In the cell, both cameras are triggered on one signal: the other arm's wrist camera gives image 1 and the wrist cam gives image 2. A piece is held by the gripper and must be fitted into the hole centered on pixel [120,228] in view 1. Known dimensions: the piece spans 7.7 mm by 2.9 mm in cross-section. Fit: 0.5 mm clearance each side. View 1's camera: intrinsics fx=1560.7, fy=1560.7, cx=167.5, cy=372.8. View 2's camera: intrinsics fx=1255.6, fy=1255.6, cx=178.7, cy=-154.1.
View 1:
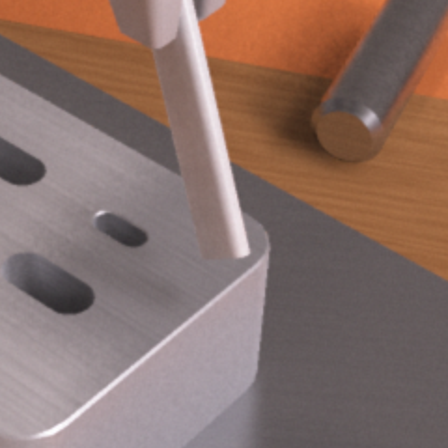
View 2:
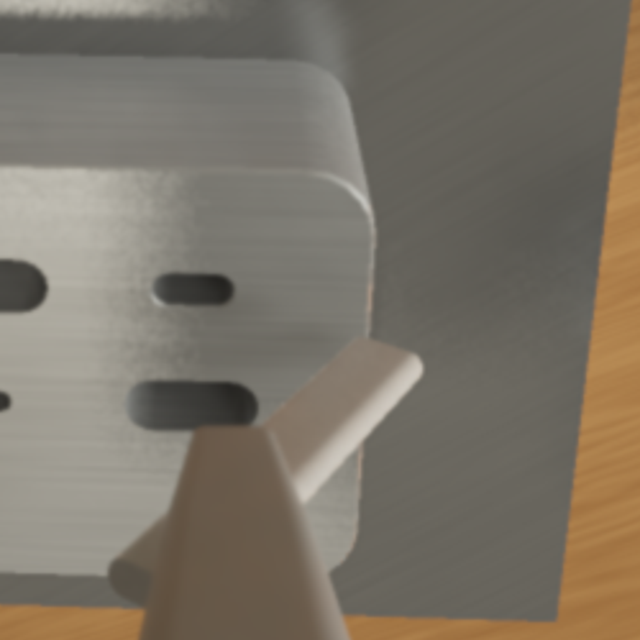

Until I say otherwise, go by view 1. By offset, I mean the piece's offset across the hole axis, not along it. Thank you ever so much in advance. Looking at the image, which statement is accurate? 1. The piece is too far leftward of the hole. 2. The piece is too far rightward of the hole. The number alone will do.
2
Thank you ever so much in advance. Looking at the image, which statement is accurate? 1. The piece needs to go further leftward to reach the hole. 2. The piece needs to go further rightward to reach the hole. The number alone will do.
1
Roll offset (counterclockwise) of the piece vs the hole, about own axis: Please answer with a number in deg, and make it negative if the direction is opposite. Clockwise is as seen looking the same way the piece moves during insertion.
0
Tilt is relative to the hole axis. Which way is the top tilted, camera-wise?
Away from the camera.
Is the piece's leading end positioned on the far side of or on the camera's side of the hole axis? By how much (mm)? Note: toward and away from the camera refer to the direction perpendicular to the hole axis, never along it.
Camera's side, 13.5 mm
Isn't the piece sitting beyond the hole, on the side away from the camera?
No
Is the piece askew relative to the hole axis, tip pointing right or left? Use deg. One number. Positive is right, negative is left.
16
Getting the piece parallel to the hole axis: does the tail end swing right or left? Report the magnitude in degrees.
Right, 16°
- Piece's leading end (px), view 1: [225, 255]
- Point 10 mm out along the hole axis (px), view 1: [120, 173]
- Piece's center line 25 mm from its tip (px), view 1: [182, 68]
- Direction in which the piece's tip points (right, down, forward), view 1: [0.23, 0.93, 0.29]
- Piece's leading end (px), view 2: [386, 358]
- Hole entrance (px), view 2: [193, 291]
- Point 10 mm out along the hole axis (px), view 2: [191, 353]
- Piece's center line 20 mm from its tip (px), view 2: [298, 445]
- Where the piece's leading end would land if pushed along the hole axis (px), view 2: [376, 307]
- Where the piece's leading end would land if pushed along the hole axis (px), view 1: [222, 299]
